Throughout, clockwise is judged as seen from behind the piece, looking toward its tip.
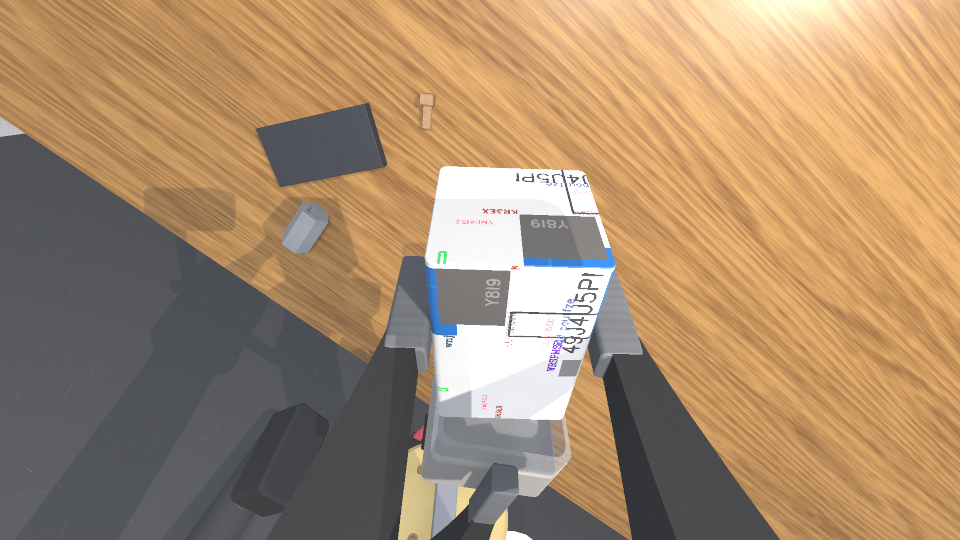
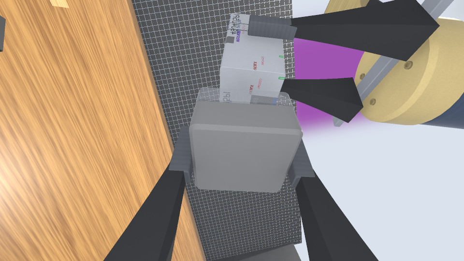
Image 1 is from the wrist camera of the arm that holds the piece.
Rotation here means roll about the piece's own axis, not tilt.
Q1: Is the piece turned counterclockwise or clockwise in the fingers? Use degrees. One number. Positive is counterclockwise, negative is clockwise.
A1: 0.0

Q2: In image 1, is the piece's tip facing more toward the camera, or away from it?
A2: away
